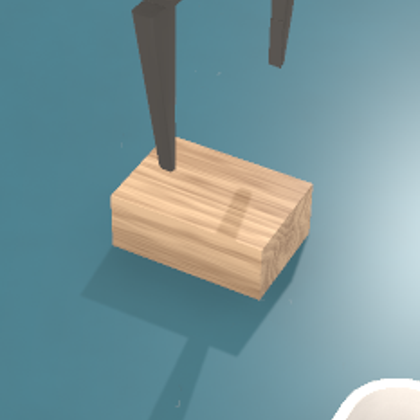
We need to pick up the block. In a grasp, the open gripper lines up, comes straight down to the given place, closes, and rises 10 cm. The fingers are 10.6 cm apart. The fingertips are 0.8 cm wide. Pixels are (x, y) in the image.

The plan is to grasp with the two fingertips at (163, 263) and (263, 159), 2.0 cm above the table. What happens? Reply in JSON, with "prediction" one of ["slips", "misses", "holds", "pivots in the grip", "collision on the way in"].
{"prediction": "holds"}
